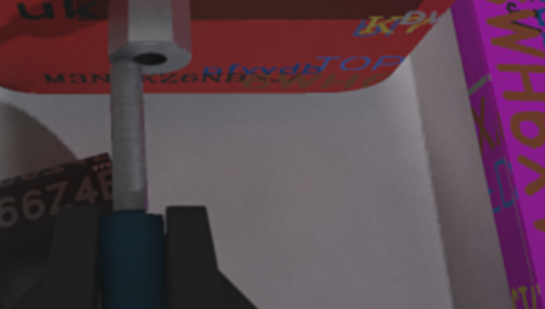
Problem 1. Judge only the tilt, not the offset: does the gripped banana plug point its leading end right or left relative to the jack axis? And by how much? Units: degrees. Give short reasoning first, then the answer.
Leading end at [125, 62]
20 mm back along its center line: [131, 235]
If it were straight, that would be at [125, 233]
The difference has a component of 5.9 px right
At about 9.04 px/mm, that's 5.9 / 9.04 = 0.7 mm
Its rear end leans asin(0.7 / 20) = 2° that way, so its leading end points left
Final answer: Left, 2°
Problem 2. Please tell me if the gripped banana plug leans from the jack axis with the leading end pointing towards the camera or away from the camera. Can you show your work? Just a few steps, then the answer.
Leading end at [125, 62]
20 mm back along its center line: [131, 235]
If it were straight, that would be at [125, 233]
The difference has a component of 3.1 px away from the camera
At about 1.54 px/mm, that's 3.1 / 1.54 = 2.0 mm
Its rear end leans asin(2.0 / 20) = 6° that way, so its leading end points towards the camera
Final answer: Towards
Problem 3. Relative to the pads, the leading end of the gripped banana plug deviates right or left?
Left
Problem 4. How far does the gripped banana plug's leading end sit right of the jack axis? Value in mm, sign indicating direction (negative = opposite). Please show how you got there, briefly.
Leading end at [125, 62], jack at [150, 59]
Gap along the axis ≈ 0.3 mm
Pushed straight in, it lands at [125, 59]
Its miss has a component of 24.4 px left
Scale that way ≈ 8.09 px/mm
Offset = 24.4 / 8.09 = 3.0 mm
Final answer: -3.0
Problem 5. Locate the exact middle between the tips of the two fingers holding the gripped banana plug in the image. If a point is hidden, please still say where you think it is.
[132, 225]
